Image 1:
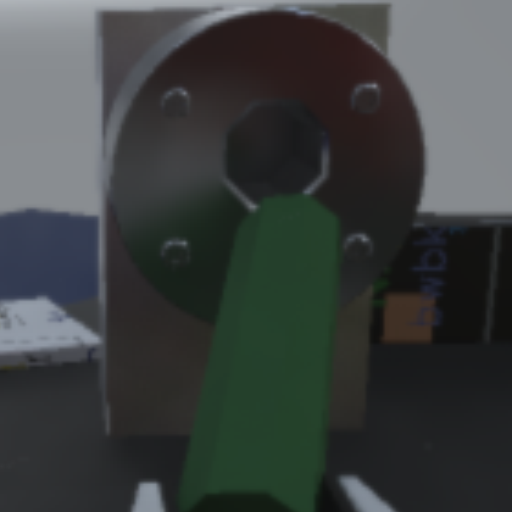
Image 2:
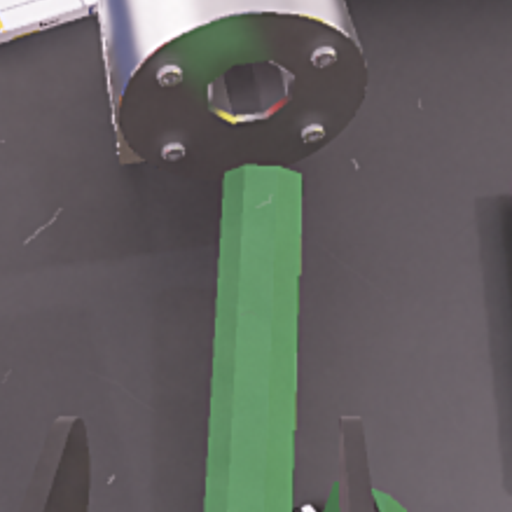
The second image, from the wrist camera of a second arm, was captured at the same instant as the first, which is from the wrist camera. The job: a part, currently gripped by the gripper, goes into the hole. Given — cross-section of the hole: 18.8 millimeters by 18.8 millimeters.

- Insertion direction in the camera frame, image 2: [-0.20, -0.80, 0.56]

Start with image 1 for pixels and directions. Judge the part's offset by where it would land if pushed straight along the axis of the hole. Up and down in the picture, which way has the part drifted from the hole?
Down

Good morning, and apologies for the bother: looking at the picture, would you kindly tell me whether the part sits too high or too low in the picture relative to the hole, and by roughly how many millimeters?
Too low, by 13.7 mm
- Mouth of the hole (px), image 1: (274, 155)
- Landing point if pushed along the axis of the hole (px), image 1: (275, 227)
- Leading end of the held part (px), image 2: (263, 178)
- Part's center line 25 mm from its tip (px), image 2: (259, 280)
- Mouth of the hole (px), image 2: (250, 92)
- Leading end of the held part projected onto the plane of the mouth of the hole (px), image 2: (251, 128)

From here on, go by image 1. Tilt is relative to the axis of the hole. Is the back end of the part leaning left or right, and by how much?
Left, 12°

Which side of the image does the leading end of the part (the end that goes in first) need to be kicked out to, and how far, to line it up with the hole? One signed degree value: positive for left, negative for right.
12°
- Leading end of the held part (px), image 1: (289, 241)

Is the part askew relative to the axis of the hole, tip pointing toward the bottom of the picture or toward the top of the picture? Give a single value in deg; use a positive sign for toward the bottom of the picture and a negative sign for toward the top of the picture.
-17

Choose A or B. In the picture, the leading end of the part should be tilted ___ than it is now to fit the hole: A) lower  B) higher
A
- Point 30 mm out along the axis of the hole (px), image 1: (303, 176)
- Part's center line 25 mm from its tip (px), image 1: (279, 308)
